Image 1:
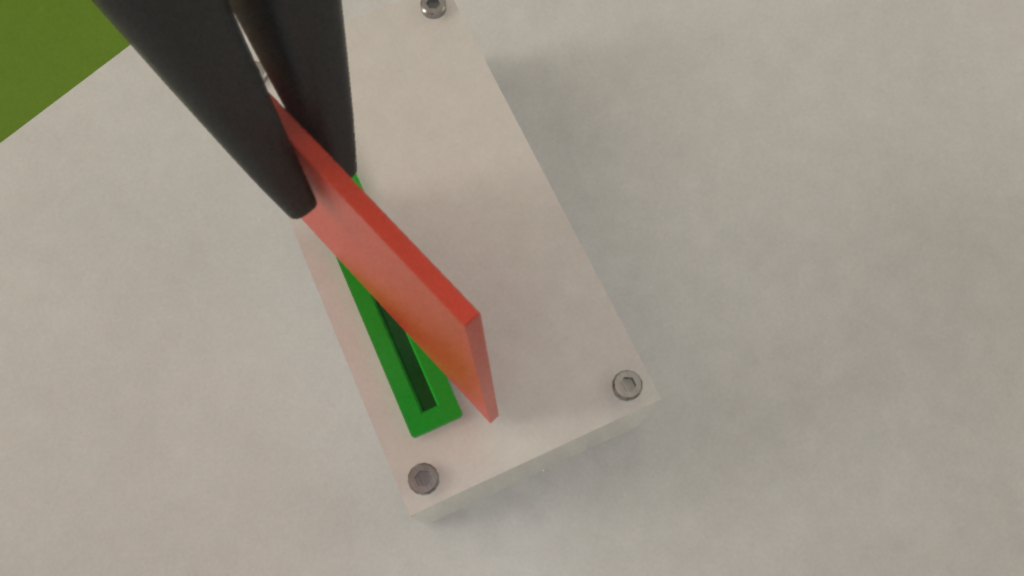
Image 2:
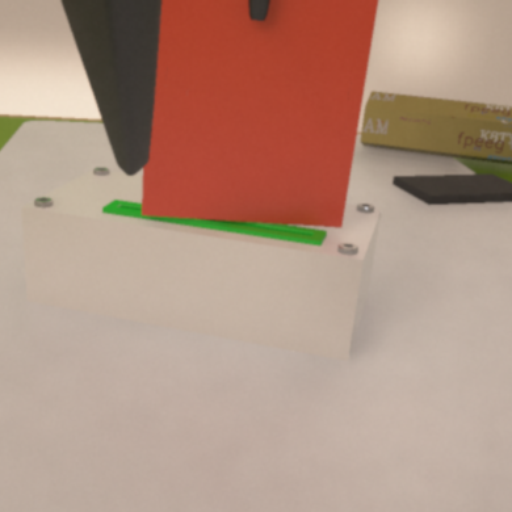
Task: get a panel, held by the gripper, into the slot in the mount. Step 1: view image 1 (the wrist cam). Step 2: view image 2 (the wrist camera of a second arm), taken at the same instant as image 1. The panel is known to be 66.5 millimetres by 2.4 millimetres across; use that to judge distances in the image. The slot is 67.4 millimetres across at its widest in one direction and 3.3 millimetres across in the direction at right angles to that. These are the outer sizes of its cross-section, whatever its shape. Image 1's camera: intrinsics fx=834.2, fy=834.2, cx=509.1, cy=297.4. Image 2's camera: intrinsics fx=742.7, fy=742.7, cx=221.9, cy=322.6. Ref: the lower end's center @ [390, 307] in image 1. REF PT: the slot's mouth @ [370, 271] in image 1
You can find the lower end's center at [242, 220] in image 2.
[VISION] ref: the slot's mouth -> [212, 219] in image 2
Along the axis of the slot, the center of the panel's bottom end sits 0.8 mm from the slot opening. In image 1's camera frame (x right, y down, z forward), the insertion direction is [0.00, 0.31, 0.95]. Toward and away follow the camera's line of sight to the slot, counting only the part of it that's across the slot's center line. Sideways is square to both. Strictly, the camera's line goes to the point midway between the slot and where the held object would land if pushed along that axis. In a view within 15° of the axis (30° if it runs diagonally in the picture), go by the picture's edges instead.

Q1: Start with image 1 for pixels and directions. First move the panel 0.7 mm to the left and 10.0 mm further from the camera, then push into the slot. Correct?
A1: Not yet. Roll the panel 18° clockwise, as seen from its top. Then make that move, and slide it straight in.
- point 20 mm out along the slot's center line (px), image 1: [354, 236]
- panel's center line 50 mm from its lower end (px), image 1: [344, 224]
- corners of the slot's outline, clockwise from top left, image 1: [310, 150], [323, 144], [437, 405], [422, 411]
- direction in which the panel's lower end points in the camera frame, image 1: [0.01, 0.28, 0.96]
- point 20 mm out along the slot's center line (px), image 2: [215, 159]
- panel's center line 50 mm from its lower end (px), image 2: [257, 63]
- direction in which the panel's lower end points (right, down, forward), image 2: [-0.08, 0.88, 0.47]
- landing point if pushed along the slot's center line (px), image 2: [242, 222]
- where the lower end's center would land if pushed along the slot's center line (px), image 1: [391, 308]

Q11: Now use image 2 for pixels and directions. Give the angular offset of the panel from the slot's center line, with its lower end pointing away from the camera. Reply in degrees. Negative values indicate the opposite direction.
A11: 2

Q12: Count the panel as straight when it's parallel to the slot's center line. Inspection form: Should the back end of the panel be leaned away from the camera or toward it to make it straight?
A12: The back end should be leaned 2° away from the camera.
